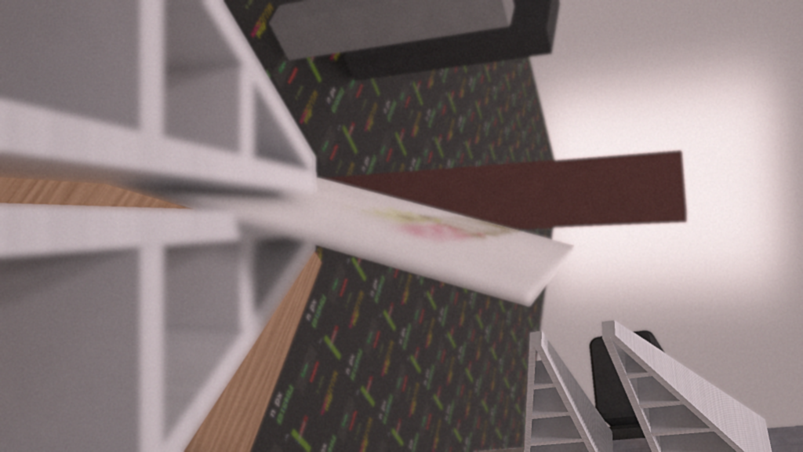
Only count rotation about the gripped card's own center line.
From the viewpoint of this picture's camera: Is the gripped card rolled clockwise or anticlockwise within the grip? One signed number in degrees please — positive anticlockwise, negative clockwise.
-15
